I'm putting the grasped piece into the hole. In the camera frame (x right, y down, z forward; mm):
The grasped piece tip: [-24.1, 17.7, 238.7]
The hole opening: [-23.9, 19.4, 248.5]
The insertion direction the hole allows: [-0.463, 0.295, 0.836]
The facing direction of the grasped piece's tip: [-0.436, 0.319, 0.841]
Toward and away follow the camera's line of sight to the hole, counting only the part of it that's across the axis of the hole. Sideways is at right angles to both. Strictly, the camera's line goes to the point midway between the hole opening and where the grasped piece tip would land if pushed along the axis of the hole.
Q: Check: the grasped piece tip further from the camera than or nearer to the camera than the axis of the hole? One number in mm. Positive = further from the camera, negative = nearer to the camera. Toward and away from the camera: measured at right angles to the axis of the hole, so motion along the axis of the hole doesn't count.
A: -5
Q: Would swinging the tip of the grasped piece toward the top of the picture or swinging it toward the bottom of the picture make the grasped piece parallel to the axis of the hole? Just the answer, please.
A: Up
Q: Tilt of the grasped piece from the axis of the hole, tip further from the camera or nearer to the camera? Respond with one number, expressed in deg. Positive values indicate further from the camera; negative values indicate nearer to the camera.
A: 1
